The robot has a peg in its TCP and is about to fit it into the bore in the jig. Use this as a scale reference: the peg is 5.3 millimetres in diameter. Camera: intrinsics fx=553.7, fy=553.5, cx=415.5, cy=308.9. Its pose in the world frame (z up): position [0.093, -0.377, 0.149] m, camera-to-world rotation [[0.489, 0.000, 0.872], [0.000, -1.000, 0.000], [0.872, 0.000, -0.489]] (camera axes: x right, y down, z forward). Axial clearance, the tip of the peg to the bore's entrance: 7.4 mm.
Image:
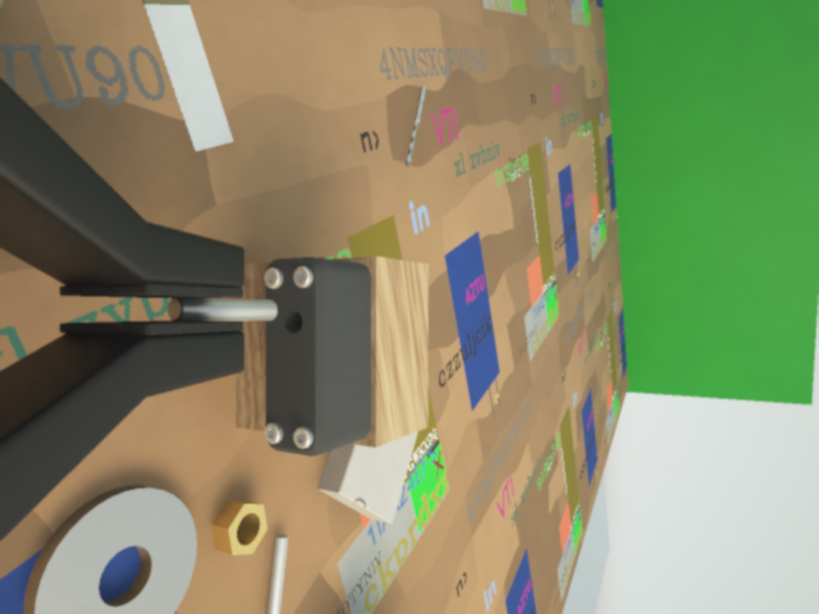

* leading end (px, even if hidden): [270, 310]
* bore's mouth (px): [293, 322]
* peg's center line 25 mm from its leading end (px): [188, 309]
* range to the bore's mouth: 15.3 cm
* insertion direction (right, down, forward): [0.49, 0.00, 0.87]
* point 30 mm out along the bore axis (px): [201, 324]
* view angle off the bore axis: 42°
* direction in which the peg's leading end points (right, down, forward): [0.50, 0.01, 0.87]
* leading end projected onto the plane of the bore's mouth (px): [290, 310]

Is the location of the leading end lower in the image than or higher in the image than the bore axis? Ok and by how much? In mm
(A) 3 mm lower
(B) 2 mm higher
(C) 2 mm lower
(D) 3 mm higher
D

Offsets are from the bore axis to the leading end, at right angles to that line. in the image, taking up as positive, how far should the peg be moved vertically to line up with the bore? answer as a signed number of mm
-3 mm

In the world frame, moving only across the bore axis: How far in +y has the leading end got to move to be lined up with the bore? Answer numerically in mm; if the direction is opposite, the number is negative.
-3

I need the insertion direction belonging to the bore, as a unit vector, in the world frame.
[1.00, 0.00, 0.00]

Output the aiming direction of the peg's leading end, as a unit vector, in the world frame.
[1.00, -0.01, 0.01]
